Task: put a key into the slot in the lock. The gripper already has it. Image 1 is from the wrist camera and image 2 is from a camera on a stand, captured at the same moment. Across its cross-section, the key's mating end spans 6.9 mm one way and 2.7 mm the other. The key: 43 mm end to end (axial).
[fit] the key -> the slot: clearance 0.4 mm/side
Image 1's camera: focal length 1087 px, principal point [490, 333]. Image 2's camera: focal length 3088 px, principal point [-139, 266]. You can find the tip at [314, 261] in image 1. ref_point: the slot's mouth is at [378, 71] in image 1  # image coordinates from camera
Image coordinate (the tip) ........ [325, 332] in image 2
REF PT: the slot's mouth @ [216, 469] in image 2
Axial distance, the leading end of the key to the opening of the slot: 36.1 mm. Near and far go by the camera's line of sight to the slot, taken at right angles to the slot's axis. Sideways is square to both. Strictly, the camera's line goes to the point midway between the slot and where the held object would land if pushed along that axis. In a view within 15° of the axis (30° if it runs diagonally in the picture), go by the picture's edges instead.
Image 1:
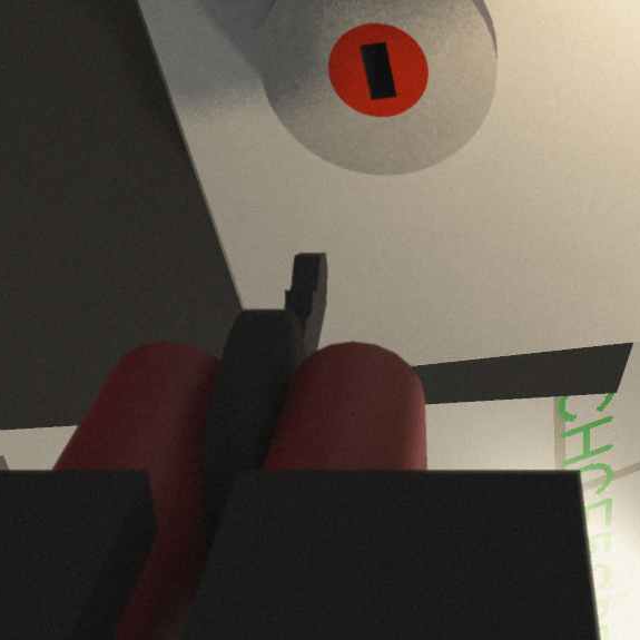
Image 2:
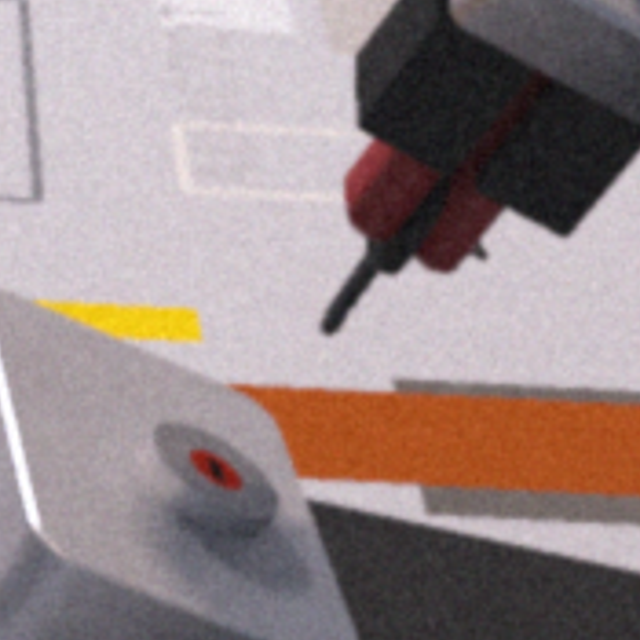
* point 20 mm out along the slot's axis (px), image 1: [364, 146]
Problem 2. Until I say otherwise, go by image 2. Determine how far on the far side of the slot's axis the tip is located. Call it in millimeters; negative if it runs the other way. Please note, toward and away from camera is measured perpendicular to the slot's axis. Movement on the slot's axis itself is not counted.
6.0
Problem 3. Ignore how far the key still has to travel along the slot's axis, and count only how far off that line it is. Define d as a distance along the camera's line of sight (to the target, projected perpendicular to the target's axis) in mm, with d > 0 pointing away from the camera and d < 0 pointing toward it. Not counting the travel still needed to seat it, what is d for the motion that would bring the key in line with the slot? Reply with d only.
-6.0
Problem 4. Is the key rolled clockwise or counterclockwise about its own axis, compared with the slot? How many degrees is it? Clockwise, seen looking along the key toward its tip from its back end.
clockwise, 7.9 deg
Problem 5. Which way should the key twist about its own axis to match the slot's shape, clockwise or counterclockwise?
counterclockwise
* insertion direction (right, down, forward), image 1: [0.00, -0.62, 0.79]
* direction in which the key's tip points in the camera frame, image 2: [-0.48, 0.78, 0.40]
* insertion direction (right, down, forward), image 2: [-0.48, 0.78, 0.40]
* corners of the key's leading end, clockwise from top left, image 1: [300, 252], [326, 252], [327, 269], [302, 269]
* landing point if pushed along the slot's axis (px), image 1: [349, 106]
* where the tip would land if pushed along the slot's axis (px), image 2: [231, 466]
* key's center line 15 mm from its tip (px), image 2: [365, 274]
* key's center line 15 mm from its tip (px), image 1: [293, 350]
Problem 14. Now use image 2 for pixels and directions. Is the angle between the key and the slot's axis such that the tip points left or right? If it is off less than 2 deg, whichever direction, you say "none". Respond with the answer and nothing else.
none
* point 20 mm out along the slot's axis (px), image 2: [267, 395]
